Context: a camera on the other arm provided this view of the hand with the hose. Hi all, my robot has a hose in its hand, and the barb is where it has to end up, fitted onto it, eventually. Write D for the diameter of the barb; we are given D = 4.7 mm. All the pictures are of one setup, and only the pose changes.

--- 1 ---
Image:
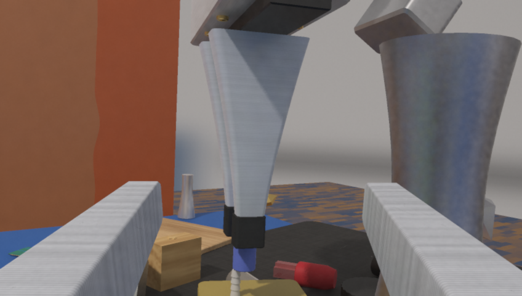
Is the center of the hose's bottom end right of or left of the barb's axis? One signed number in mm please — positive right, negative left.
4

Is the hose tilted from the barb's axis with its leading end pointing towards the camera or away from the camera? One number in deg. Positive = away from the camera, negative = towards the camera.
0

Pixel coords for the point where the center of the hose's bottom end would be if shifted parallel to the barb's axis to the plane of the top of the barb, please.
[243, 272]

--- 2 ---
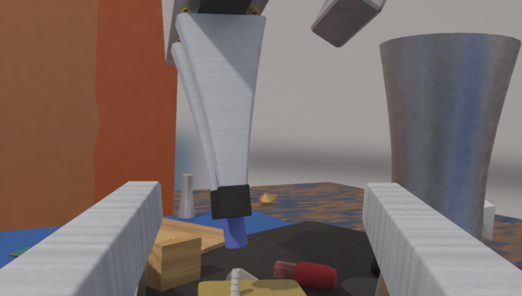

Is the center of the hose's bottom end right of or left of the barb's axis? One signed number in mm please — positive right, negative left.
0

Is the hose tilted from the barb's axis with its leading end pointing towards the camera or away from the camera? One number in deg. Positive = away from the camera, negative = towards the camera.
0

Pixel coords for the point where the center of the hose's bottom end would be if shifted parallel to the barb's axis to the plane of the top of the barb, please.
[235, 268]

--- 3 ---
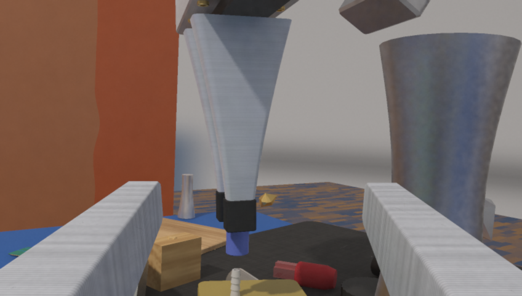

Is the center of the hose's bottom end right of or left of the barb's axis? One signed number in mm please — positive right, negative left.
0

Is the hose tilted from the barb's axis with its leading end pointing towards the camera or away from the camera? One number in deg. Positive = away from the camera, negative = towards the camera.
0

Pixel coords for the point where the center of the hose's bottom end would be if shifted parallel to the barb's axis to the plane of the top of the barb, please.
[236, 271]

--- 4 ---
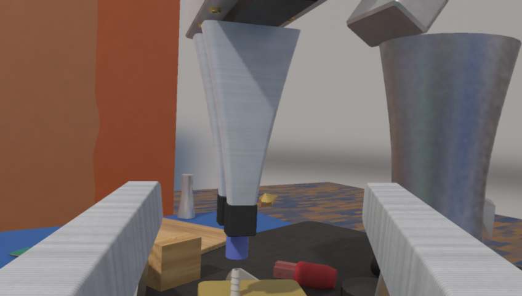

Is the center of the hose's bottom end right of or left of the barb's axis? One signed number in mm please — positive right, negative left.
0

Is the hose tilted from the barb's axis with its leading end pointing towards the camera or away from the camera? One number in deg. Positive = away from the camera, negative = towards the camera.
0

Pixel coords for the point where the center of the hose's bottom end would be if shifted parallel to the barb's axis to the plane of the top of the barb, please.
[236, 269]
